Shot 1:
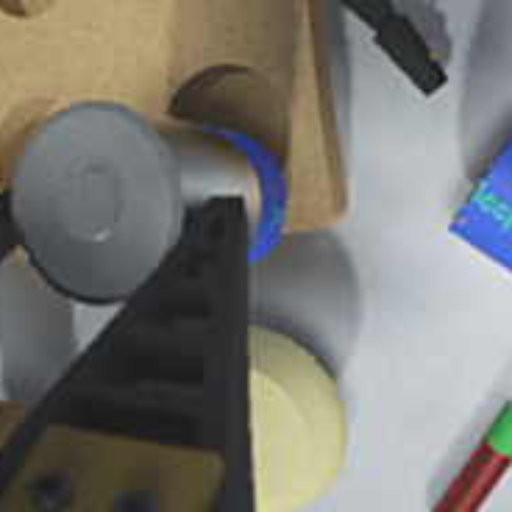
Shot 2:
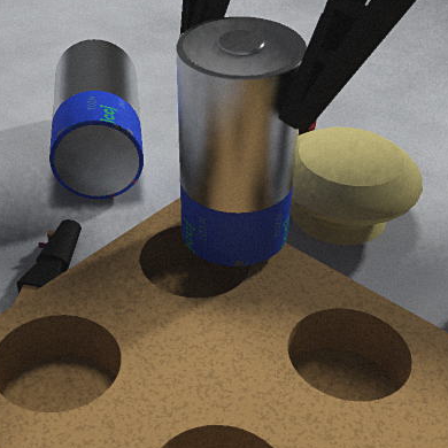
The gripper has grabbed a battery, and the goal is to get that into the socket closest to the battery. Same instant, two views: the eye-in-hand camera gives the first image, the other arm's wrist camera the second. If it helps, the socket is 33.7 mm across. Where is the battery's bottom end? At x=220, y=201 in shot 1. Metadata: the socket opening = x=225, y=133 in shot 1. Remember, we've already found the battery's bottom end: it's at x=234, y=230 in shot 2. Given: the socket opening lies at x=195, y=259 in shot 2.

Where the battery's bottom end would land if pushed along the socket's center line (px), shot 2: x=233, y=238
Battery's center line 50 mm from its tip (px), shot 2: x=240, y=84
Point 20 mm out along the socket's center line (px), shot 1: x=192, y=131
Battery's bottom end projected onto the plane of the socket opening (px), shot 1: x=225, y=200
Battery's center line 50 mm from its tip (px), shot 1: x=122, y=203
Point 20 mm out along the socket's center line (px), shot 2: x=197, y=206
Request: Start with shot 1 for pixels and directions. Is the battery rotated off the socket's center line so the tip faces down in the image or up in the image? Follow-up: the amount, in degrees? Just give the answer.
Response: Down, 2.9°
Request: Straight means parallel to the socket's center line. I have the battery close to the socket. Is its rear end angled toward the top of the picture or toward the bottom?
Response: Top
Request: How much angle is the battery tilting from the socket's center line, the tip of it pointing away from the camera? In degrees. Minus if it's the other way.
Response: 0.9
